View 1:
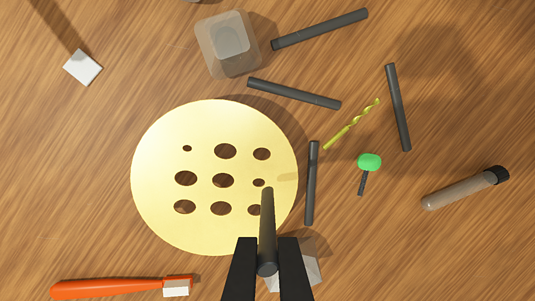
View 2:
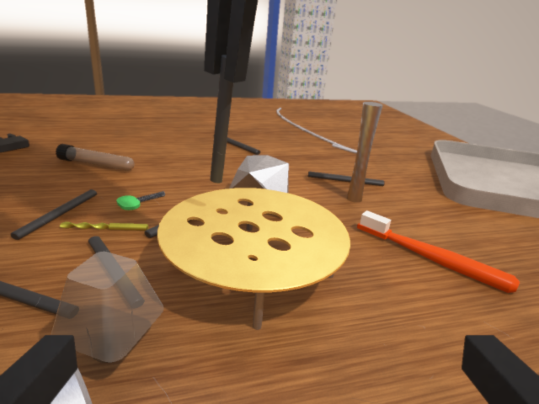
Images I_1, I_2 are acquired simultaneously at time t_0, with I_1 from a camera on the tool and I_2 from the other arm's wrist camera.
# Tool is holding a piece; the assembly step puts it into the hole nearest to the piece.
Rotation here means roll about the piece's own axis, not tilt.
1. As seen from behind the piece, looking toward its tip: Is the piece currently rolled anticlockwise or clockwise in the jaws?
anticlockwise
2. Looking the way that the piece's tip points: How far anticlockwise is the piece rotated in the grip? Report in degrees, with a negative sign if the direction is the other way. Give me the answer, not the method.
25
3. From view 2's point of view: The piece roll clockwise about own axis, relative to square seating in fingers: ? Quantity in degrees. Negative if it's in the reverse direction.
-25
